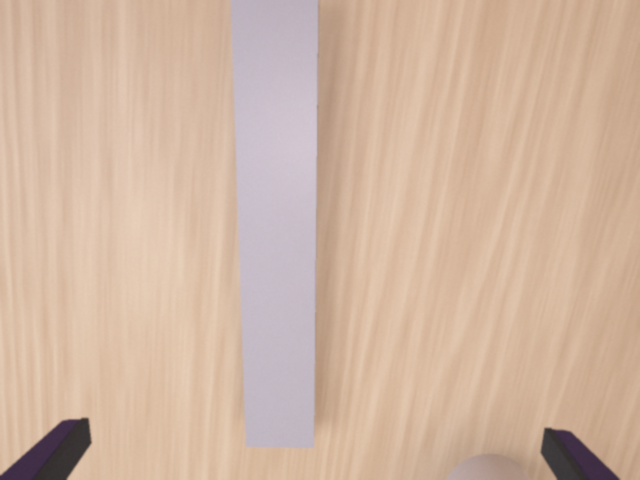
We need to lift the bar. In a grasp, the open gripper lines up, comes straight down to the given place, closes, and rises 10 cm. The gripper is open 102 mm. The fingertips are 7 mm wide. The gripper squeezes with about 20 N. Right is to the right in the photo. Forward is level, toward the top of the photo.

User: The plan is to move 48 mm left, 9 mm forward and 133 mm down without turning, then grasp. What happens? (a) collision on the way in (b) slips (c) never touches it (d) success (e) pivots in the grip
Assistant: d

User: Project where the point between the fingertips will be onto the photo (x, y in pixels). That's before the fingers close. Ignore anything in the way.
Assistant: (221, 240)

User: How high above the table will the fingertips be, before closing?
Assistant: 5 mm

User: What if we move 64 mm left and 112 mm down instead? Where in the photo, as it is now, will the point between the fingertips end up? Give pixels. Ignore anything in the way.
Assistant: (176, 271)

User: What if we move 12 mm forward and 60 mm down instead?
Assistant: (318, 288)
